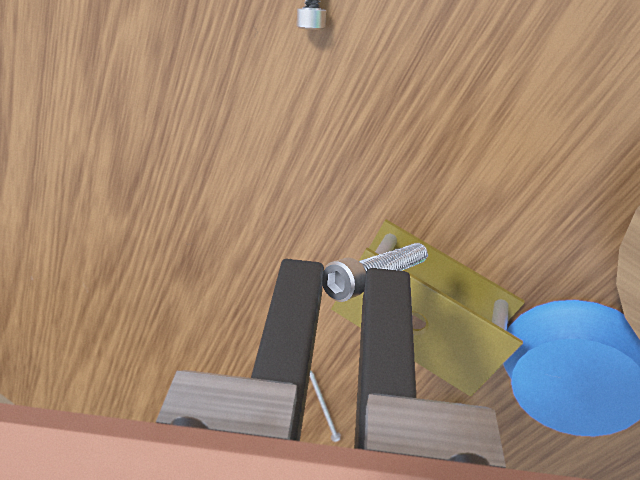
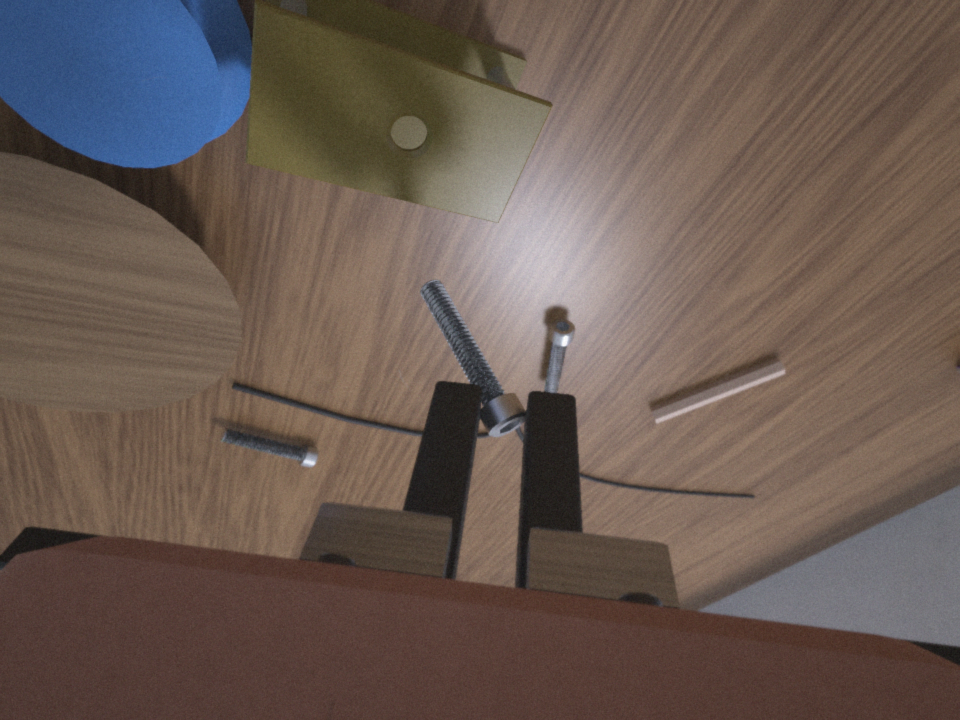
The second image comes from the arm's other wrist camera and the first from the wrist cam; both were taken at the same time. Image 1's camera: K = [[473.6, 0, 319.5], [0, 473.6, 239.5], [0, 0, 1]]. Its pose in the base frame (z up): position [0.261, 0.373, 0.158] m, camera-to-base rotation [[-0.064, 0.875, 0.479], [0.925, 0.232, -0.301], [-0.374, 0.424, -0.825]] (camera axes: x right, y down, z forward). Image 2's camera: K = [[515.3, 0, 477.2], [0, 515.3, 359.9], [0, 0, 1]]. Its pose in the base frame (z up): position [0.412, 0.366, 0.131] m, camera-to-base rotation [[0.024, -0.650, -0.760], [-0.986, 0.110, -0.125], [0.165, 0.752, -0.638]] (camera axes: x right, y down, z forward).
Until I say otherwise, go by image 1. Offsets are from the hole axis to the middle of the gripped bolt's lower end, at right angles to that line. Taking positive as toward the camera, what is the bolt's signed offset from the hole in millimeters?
+31.8 mm
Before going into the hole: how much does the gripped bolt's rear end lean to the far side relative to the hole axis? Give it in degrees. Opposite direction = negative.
-9
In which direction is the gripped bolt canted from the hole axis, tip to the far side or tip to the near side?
far side
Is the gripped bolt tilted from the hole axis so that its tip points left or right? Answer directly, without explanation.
right
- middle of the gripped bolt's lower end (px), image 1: (418, 252)
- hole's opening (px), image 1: (414, 323)
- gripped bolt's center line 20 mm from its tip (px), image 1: (382, 265)
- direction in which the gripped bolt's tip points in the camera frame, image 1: [0.62, -0.14, 0.77]
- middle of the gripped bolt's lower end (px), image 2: (430, 287)
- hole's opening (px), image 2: (409, 136)
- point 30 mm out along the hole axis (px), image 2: (423, 220)
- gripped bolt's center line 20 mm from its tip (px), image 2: (467, 352)
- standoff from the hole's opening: 10.3 mm
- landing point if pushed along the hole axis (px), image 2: (426, 260)
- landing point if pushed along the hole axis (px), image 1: (425, 237)
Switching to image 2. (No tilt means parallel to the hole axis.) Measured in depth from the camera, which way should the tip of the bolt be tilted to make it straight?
Away from the camera
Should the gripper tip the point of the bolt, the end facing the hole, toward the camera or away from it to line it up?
Away from it
